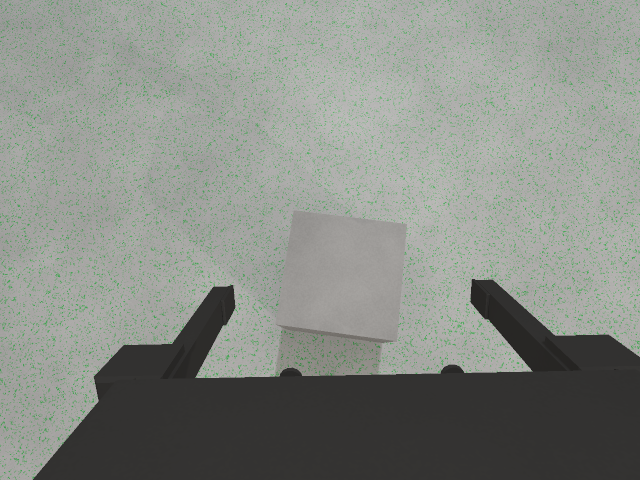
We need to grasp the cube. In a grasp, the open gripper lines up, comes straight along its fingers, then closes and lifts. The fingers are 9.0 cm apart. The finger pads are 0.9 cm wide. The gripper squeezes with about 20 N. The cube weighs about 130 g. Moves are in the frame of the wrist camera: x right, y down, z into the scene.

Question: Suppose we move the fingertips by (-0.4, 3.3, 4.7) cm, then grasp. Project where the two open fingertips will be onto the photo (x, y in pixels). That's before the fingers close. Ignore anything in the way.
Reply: (245, 349) and (426, 345)

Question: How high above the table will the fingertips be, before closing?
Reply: 2.4 cm

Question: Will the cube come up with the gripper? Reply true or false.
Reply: false
